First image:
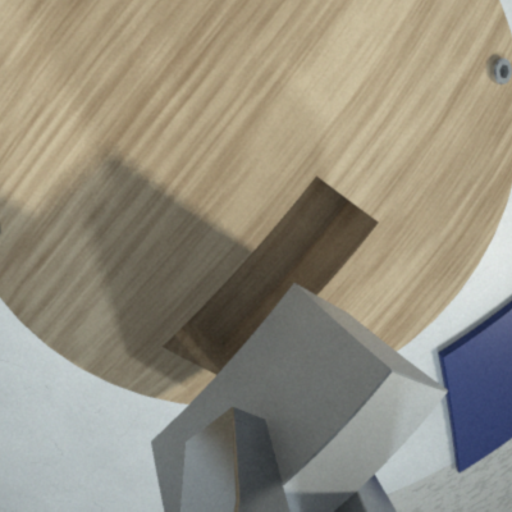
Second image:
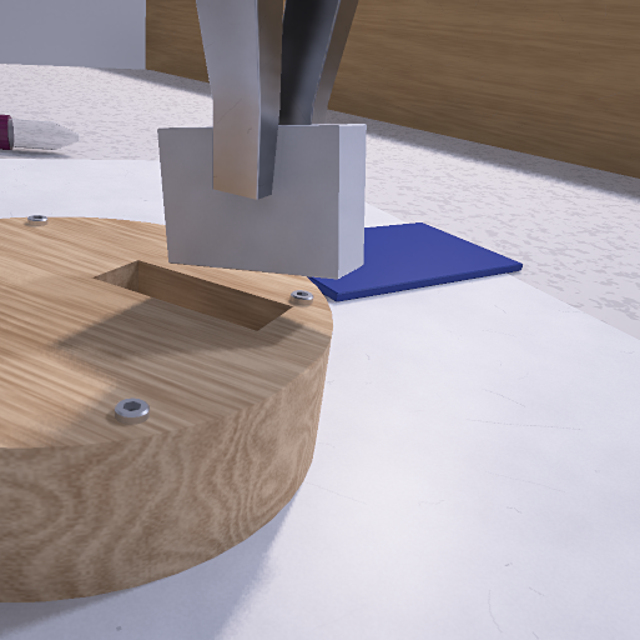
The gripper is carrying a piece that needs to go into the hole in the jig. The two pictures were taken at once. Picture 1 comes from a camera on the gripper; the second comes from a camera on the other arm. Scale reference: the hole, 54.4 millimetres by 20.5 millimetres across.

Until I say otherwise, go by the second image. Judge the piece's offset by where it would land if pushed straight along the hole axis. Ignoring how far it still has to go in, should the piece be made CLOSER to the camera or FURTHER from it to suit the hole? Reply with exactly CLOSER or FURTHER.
FURTHER
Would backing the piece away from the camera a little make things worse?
No
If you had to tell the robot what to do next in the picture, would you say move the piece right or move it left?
I'd say move it left.
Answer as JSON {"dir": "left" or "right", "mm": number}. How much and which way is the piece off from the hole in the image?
{"dir": "right", "mm": 19.4}
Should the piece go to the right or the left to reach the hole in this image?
The left
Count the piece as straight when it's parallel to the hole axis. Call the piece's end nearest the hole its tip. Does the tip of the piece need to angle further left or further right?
Further left
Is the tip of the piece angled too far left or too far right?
Too far right
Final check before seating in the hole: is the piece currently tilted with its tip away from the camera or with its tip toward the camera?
It is tilted with its tip 8° toward the camera.
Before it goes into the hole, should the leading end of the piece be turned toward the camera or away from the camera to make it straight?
away
